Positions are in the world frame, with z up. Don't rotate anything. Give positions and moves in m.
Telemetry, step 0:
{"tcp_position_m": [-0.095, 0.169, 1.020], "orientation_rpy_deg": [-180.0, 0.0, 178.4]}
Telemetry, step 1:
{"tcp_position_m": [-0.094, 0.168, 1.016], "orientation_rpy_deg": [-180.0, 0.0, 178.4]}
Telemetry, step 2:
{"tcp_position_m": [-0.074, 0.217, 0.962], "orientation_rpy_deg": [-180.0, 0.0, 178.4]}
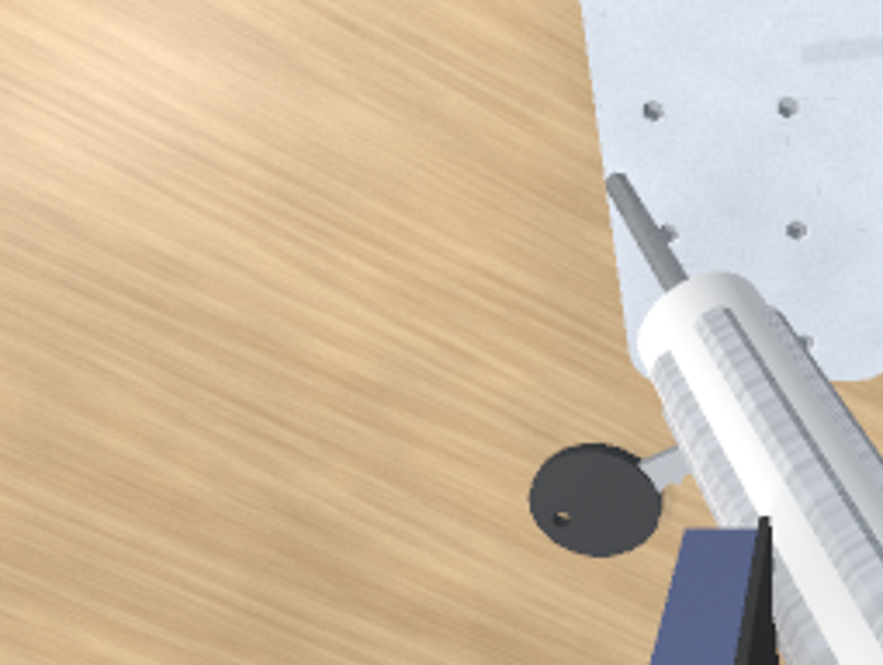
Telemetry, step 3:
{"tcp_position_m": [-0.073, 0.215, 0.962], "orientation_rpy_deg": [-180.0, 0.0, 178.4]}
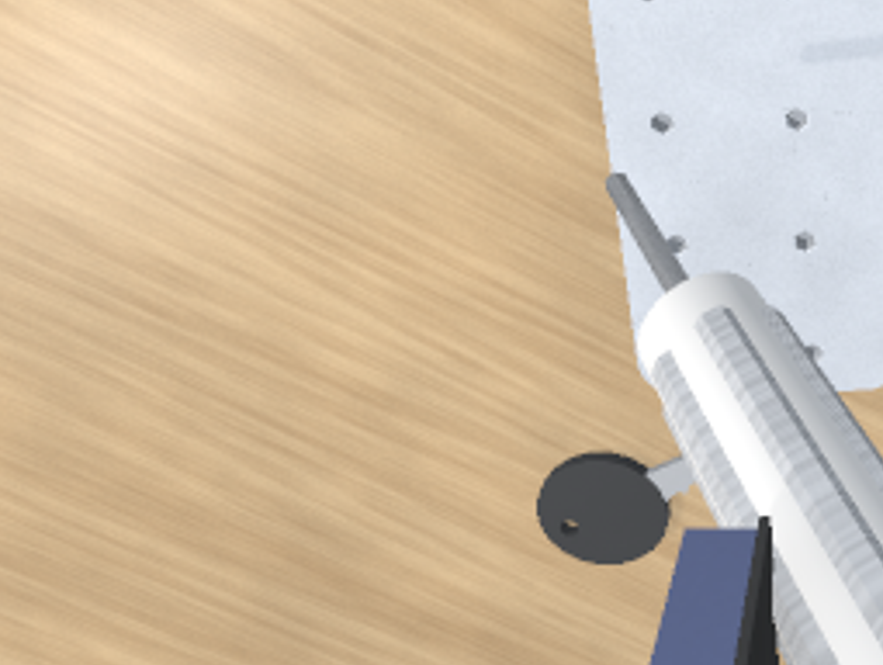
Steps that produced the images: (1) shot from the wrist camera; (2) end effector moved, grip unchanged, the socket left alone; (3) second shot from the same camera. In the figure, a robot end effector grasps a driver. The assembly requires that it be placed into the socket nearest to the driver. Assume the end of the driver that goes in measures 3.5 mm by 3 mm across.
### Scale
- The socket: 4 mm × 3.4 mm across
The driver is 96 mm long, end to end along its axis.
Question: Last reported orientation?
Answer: [-180.0, 0.0, 178.4]
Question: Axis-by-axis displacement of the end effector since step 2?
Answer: [0.001, -0.002, 0.000]
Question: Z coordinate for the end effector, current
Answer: 0.962 m
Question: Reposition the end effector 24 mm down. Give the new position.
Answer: [-0.073, 0.215, 0.938]
